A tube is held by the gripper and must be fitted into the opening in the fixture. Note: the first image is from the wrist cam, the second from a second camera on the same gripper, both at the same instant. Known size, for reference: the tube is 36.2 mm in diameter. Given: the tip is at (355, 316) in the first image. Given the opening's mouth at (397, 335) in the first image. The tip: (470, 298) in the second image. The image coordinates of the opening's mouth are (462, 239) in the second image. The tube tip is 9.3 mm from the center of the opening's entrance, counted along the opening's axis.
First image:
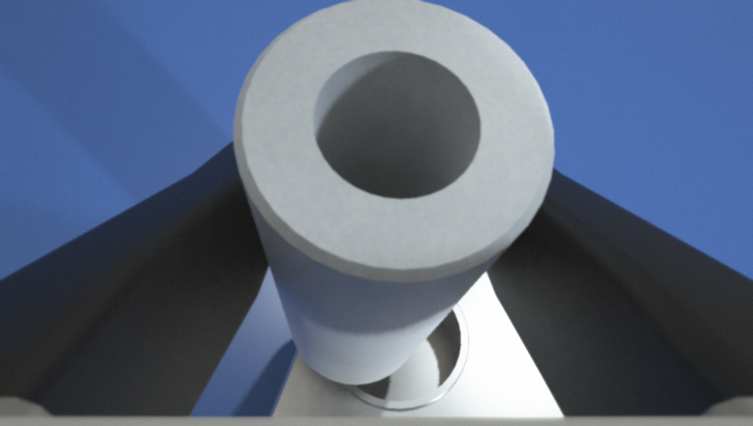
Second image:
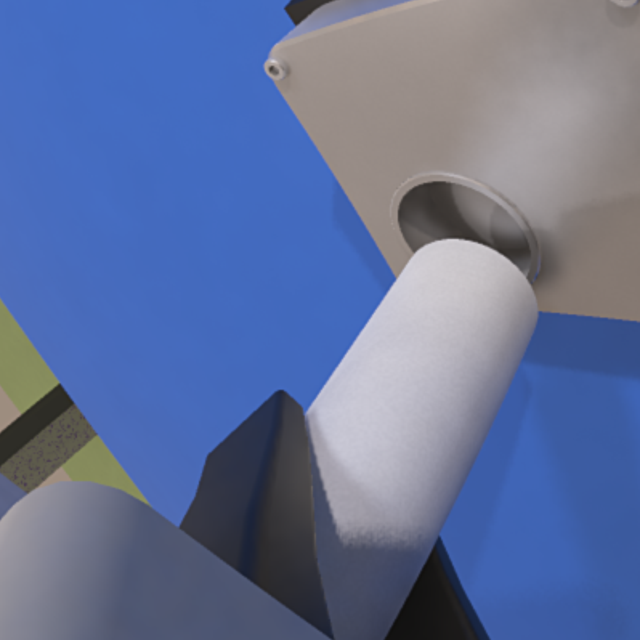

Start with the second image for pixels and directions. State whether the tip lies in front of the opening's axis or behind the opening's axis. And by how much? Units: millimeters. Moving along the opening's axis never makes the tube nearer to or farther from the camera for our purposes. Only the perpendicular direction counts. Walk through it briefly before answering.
The second image: tip at (470, 298), opening at (462, 239)
The first image: tip at (355, 316), opening at (397, 335)
Let g be the gap along the axis, d the offset away from the second image's camera, and s the offset to the right in the second image
s ≈ 9.1 mm
In the second image it looks 11.9 mm out along the axis: 0.76 g + 0.65 d - 0.02 s = 11.9
In the first image it looks -11.9 mm across the axis (right is positive): -0.57 d - 0.82 s = -11.9
Solving: g = 9.2 mm, d = 7.8 mm
Answer: 7.8 mm behind

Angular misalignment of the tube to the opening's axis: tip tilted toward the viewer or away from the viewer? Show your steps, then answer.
If it were straight, the tube would be seen about 53° from end-on
It's seen about 44° from end-on
Its tail end leans 53 - 44 = 9° toward the viewer, so its tip points away from the viewer
Answer: Away
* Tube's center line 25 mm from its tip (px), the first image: (360, 295)
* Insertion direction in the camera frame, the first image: [0.00, 0.50, 0.87]
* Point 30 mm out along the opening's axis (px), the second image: (411, 323)
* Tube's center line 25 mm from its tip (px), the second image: (434, 364)
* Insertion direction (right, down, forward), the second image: [0.54, -0.80, 0.26]
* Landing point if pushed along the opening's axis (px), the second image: (483, 274)
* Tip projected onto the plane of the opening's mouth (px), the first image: (356, 328)
